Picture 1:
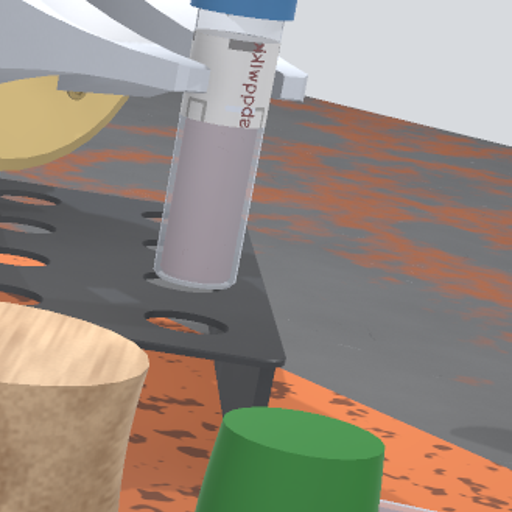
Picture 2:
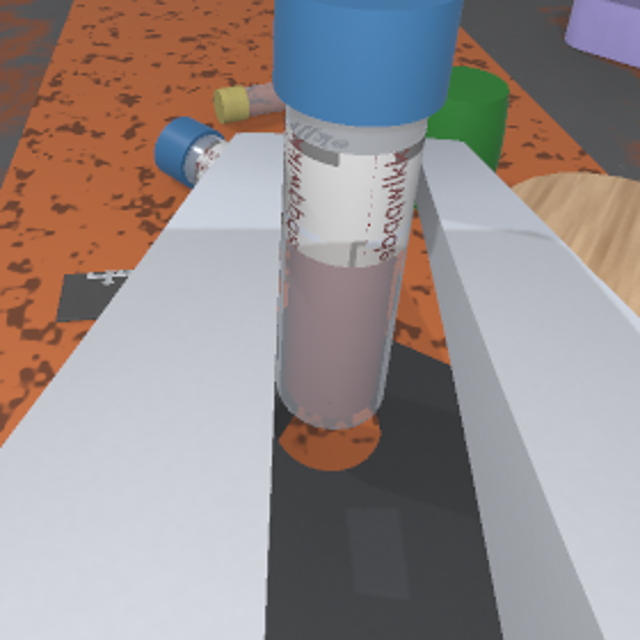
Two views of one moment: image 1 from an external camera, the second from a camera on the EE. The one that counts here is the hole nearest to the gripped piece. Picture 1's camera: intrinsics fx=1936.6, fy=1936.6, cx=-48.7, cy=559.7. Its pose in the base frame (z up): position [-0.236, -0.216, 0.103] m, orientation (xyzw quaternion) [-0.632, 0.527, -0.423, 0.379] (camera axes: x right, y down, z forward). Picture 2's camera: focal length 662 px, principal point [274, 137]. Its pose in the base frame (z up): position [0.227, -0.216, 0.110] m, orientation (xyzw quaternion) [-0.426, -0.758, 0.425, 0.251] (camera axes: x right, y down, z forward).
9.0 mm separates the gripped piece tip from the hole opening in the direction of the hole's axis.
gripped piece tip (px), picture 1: [193, 279]
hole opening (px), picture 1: [186, 322]
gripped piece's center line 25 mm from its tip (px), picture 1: [215, 158]
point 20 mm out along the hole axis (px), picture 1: [203, 227]
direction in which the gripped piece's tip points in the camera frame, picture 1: [-0.13, 0.92, 0.36]
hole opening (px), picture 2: [326, 419]
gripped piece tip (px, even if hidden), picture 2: [329, 385]
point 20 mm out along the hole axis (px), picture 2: [334, 335]
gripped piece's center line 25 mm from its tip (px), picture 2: [341, 267]
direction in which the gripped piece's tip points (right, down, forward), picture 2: [-0.02, 0.86, 0.51]
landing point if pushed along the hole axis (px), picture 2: [326, 421]
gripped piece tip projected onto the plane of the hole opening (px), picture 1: [185, 321]

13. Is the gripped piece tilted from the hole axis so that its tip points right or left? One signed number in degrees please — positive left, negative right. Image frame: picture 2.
0
